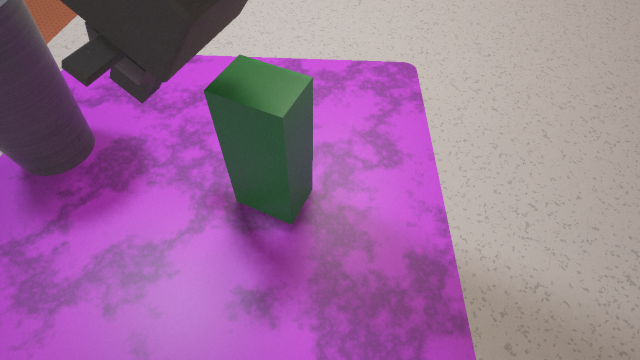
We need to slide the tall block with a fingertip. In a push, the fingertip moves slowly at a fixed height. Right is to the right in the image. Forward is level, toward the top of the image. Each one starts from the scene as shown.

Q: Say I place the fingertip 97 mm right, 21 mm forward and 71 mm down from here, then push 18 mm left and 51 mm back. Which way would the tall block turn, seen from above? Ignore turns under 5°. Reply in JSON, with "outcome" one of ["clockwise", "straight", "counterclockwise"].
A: {"outcome": "clockwise"}

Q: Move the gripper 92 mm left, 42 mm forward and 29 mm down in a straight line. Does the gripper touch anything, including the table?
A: Yes

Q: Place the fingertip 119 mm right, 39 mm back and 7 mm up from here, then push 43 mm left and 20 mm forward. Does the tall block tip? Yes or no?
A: Yes

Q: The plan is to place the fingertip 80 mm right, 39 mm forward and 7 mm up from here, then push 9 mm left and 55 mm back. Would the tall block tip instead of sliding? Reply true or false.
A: true
